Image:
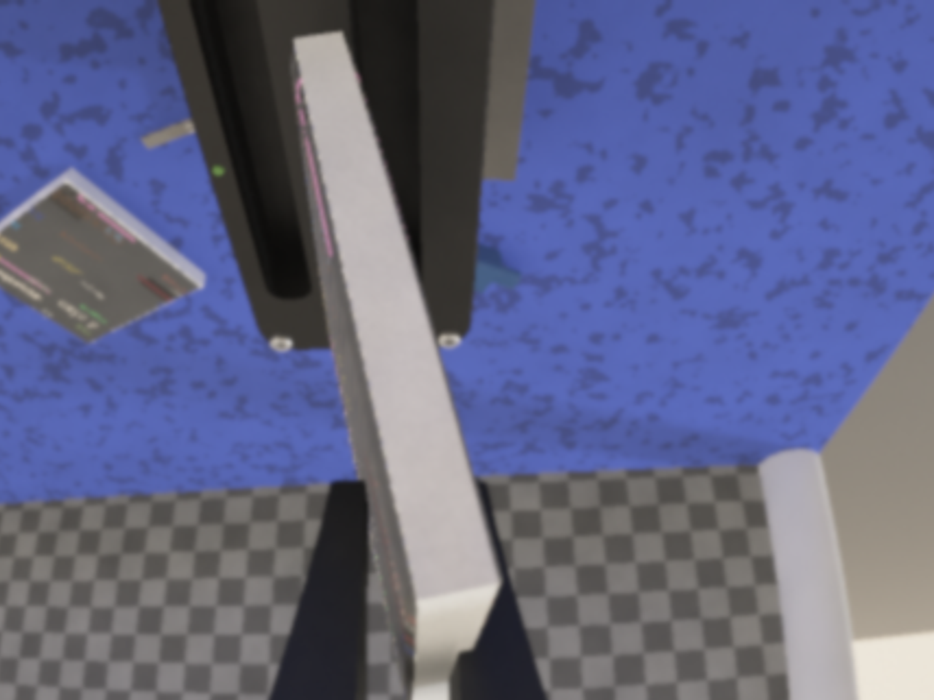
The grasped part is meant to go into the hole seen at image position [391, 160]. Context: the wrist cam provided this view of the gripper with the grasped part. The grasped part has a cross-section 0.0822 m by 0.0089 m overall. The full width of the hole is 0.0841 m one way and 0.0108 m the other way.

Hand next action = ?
Tilt the grasped part's back end 12 degrees left, pivoting on its leading end. Shift the grasped part 9.4 mm right and 5.9 mm closer to the camera. Then slide it straight in.
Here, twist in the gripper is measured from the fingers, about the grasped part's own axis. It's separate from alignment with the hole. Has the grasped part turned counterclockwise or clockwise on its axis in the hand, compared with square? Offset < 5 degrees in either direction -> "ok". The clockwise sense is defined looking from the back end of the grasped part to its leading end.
ok
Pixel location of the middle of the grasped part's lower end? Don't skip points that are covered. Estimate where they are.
[336, 223]
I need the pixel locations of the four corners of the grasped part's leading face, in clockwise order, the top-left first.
[294, 44], [342, 37], [365, 342], [335, 347]
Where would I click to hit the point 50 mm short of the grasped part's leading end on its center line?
[391, 463]
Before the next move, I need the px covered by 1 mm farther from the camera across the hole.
3.9
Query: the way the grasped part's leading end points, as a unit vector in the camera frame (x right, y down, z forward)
[-0.21, -0.91, 0.35]
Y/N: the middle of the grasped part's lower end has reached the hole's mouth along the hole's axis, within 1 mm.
No
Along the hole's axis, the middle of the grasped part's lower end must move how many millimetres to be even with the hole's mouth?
11.9 mm
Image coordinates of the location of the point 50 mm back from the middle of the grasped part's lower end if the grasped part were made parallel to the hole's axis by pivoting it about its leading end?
[319, 468]
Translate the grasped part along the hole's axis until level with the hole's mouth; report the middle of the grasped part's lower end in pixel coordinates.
[340, 180]
